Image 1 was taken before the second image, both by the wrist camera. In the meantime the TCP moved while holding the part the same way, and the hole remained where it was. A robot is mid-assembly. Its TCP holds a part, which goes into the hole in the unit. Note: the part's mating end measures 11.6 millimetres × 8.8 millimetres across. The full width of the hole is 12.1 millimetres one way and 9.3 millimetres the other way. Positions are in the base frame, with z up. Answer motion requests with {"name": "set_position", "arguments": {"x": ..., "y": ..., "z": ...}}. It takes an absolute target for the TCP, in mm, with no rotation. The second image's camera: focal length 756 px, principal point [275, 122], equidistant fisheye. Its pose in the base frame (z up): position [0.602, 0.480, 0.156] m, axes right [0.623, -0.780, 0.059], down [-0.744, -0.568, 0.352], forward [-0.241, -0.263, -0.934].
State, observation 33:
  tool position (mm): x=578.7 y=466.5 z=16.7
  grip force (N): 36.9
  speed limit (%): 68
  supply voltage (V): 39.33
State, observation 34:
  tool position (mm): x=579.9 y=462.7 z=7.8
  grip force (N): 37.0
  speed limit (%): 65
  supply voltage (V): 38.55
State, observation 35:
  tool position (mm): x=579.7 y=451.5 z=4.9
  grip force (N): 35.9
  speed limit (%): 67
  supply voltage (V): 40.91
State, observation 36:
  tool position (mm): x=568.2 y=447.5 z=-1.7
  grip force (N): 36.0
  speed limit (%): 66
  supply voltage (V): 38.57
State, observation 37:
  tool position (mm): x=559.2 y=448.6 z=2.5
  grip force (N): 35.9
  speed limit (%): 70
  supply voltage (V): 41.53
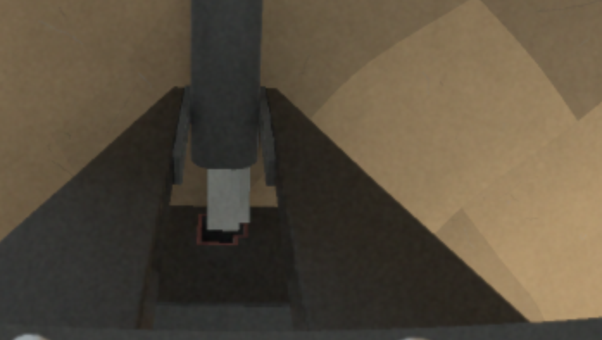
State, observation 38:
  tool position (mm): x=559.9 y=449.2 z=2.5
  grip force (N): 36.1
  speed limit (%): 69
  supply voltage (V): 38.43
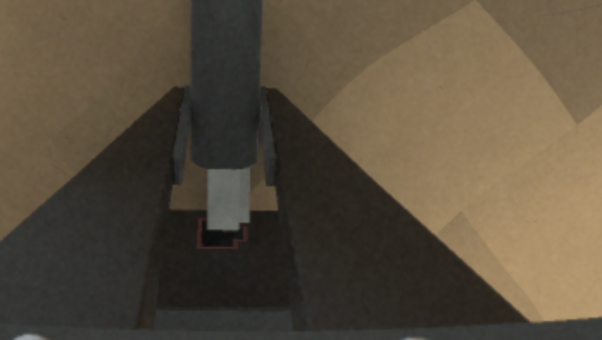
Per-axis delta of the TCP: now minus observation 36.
x=-8.3 y=1.7 z=4.2

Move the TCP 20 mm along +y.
{"name": "set_position", "arguments": {"x": 559.9, "y": 469.2, "z": 2.5}}

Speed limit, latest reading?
69%

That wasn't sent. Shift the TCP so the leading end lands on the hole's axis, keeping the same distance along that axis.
{"name": "set_position", "arguments": {"x": 559.1, "y": 450.3, "z": 5.7}}
